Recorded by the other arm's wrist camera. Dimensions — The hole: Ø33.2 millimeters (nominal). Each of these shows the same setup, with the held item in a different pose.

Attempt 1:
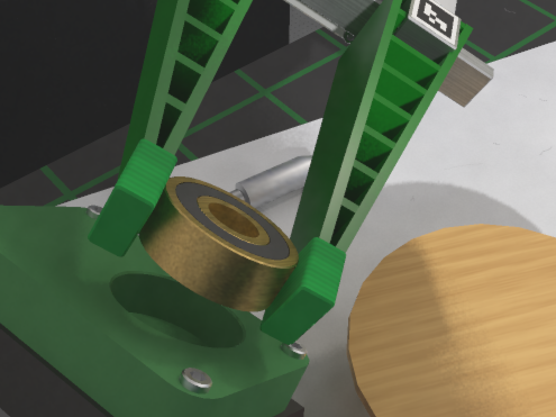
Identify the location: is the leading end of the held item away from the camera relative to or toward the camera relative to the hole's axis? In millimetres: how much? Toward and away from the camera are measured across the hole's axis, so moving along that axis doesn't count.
Toward, 10.2 mm
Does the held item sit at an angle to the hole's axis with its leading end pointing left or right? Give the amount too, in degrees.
Left, 6.8 deg
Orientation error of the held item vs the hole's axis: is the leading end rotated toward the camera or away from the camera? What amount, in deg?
Away, 3.5 deg
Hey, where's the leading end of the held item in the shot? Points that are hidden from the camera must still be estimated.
(207,263)
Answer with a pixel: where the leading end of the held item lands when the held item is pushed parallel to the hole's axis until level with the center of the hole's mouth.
(178,326)

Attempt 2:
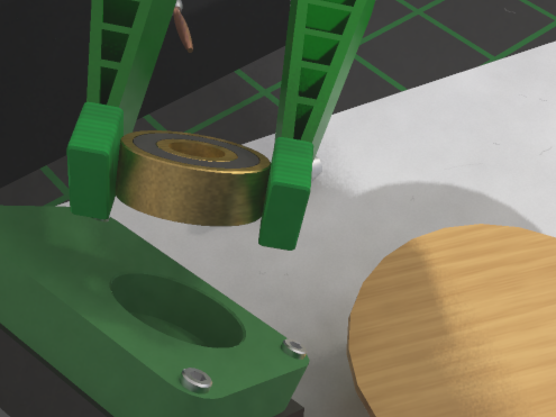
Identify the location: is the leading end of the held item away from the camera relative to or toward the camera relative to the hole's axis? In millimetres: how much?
Toward, 1.4 mm
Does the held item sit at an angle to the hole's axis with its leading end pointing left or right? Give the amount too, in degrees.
Right, 14.4 deg
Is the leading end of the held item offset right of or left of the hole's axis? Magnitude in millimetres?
Left, 7.6 mm
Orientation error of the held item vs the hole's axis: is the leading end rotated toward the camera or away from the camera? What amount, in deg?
Away, 2.6 deg
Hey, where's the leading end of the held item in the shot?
(189,201)
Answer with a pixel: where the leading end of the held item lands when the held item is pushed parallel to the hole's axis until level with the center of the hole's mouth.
(148,296)
